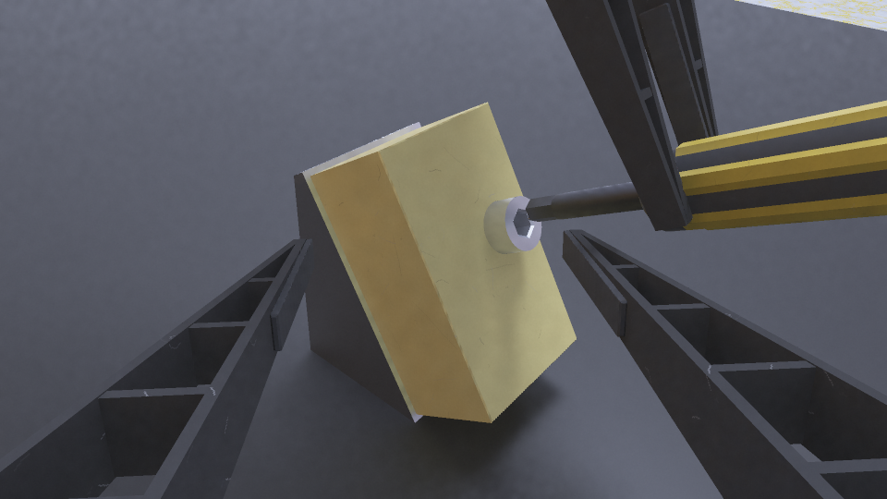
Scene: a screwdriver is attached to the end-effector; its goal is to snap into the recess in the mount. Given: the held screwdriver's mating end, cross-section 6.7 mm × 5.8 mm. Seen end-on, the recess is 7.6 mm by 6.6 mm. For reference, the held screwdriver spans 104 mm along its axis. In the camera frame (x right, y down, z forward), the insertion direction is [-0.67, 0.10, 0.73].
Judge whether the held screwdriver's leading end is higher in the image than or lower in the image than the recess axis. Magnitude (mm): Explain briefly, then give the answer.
Tip at (533, 210), recess at (523, 223)
Gap along the axis ≈ 4.5 mm
Pushed straight in, it lands at (520, 213)
Its miss has a component of 10.7 px toward the top of the picture
Scale that way ≈ 3.62 px/mm
Offset = 10.7 / 3.62 = 3.0 mm
Final answer: higher, 3.0 mm
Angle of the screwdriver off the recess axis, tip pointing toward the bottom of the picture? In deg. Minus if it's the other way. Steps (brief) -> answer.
Tip at (533, 210)
50 mm back along its center line: (699, 186)
If it were straight, that would be at (712, 175)
The difference has a component of 9.0 px toward the bottom of the picture
At about 4.71 px/mm, that's 9.0 / 4.71 = 1.9 mm
Its tail end leans asin(1.9 / 50) = 2° that way, so its tip points toward the top of the picture
Final answer: -2
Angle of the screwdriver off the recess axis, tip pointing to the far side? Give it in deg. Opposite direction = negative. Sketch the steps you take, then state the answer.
Tip at (533, 210)
50 mm back along its center line: (699, 186)
If it were straight, that would be at (712, 175)
The difference has a component of 13.1 px to the near side
At about 2.13 px/mm, that's 13.1 / 2.13 = 6.2 mm
Its tail end leans asin(6.2 / 50) = 7° that way, so its tip points to the far side
Final answer: 7
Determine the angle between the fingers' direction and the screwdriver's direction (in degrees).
91°
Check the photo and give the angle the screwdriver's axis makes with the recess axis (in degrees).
7°
